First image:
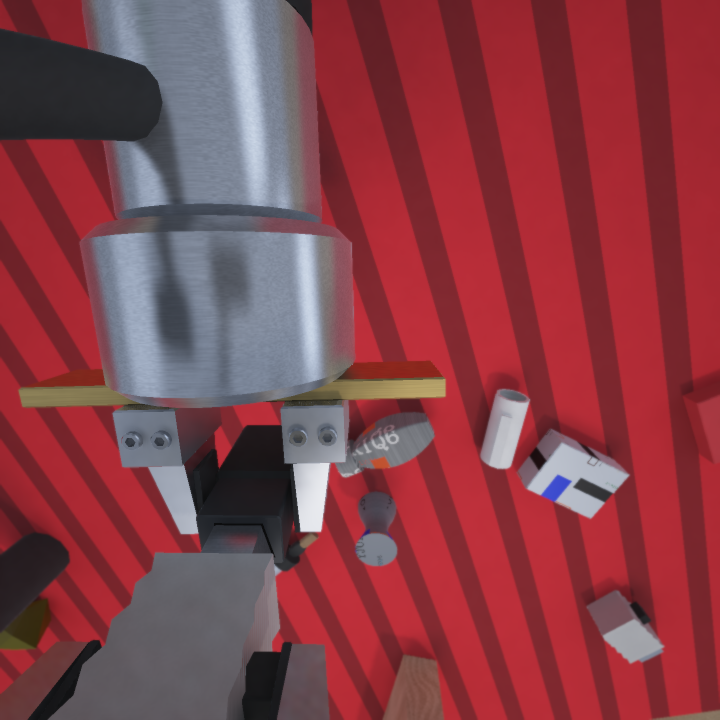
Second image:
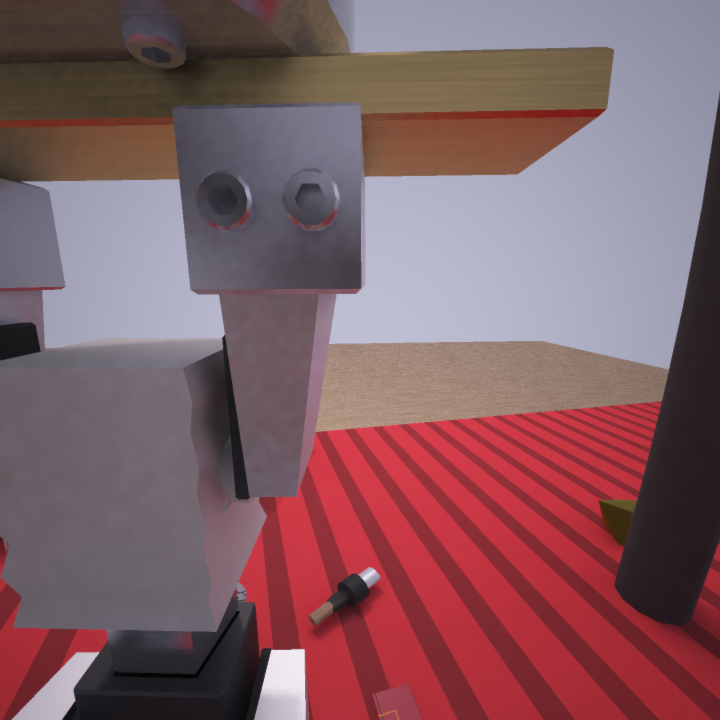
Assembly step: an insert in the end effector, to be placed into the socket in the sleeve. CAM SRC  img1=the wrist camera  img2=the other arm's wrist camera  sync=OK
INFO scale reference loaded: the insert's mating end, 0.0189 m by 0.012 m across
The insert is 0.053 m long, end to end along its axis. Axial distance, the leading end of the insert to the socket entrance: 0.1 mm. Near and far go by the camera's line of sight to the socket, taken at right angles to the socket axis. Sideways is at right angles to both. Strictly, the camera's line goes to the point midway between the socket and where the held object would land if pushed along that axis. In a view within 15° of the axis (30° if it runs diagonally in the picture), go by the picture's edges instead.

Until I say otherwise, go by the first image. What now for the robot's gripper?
It's lined up and straight, so slide it straight in.
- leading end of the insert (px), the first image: [240, 541]
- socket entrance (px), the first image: [240, 540]
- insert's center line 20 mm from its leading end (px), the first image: [214, 606]
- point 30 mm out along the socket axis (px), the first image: [197, 650]
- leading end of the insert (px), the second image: [174, 639]
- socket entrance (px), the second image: [174, 640]
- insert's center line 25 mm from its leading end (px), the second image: [157, 515]
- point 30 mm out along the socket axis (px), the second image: [153, 488]
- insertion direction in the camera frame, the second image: [0.01, 0.98, 0.21]
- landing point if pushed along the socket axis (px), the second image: [174, 640]
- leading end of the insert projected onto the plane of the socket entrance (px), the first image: [240, 540]
